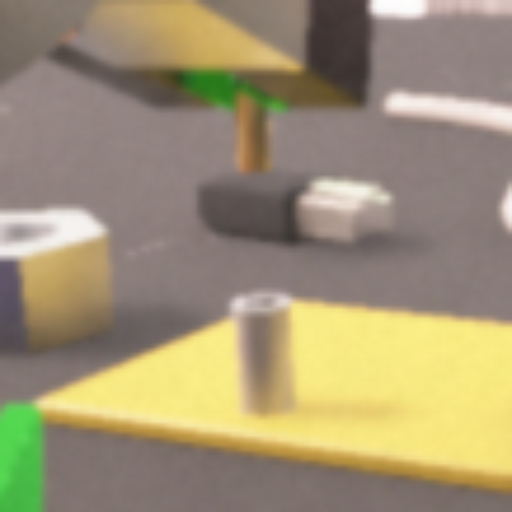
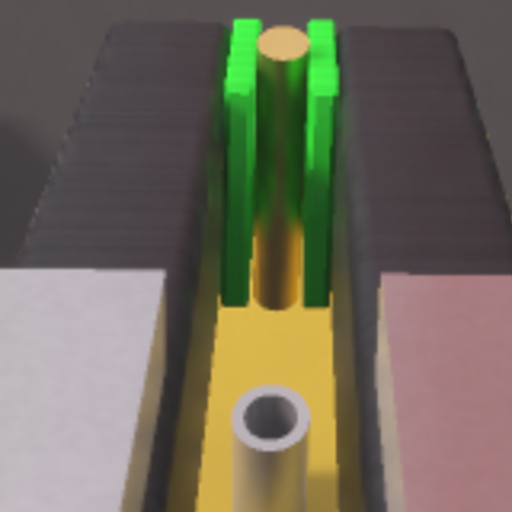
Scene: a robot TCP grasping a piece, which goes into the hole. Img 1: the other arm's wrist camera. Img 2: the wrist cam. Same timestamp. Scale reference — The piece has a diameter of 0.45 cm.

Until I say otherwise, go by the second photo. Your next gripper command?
It's lined up and straight, so guide it straight in.
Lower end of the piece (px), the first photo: (255, 169)
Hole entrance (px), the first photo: (261, 302)
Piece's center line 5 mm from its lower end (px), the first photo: (253, 134)
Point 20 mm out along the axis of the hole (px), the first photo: (252, 162)
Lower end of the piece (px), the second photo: (276, 293)
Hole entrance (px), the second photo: (270, 417)
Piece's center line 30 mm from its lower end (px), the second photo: (283, 53)
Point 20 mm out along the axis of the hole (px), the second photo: (273, 285)
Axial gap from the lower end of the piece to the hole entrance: 19 mm
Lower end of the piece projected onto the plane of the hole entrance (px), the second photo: (273, 417)
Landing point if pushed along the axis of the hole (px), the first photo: (263, 302)
